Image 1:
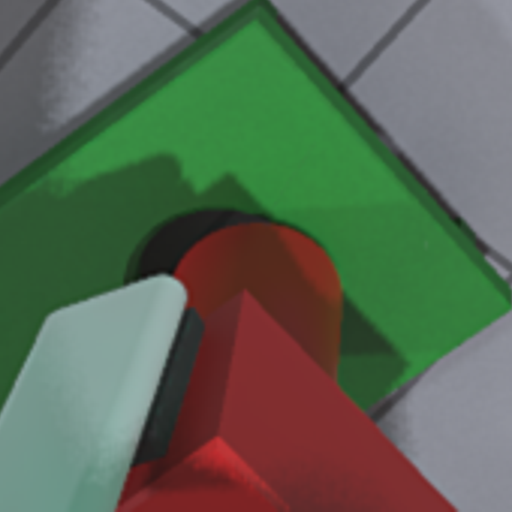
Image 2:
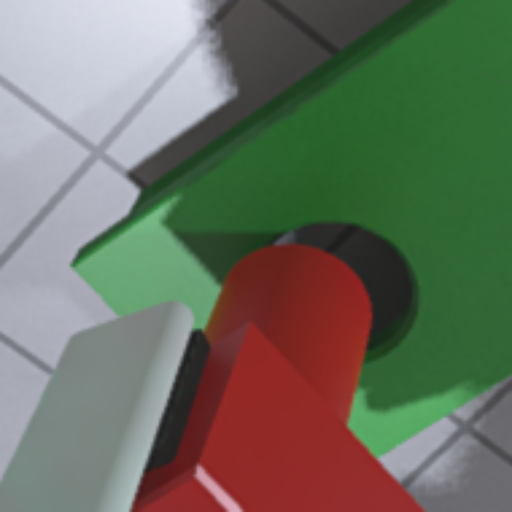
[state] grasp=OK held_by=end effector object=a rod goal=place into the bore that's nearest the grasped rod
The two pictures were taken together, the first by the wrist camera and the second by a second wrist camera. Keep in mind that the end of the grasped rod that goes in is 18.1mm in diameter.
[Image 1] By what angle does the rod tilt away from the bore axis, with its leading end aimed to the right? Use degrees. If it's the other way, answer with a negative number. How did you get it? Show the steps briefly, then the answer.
Leading end at (256, 299)
20 mm back along its center line: (235, 427)
If it were straight, that would be at (227, 430)
The difference has a component of 6.8 px to the right
At about 10.86 px/mm, that's 6.8 / 10.86 = 0.6 mm
Its back end leans asin(0.6 / 20) = 2° that way, so its leading end points to the left
Final answer: -2
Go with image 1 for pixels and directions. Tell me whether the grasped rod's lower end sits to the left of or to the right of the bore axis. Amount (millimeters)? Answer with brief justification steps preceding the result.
Leading end at (256, 299), bore at (220, 291)
Gap along the axis ≈ 2.4 mm
Pushed straight in, it lands at (259, 286)
Its miss has a component of 36.6 px to the right
Scale that way ≈ 9.36 px/mm
Offset = 36.6 / 9.36 = 3.9 mm
Final answer: right, 3.9 mm
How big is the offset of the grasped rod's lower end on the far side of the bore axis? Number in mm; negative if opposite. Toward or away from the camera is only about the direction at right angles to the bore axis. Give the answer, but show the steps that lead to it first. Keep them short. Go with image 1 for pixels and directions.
Image 1: leading end at (256, 299), bore at (220, 291)
Image 2: leading end at (295, 310), bore at (333, 295)
Let g be the gap along the axis, d the offset away from image 1's camera, and s the offset to the right in image 1
s ≈ 3.9 mm
In image 1 it looks 0.0 mm out along the axis: 0.58 g + 0.81 d - 0.02 s = 0.0
In image 2 it looks 2.5 mm out along the axis: 0.59 g - 0.81 d - 0.02 s = 2.5
Solving: g = 2.3 mm, d = -1.5 mm
Final answer: -1.5
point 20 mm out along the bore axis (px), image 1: (187, 418)
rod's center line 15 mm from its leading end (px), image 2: (267, 398)
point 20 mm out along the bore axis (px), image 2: (306, 410)
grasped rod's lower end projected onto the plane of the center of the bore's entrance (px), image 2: (298, 298)
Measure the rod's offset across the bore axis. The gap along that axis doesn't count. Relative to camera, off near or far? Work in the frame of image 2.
Far
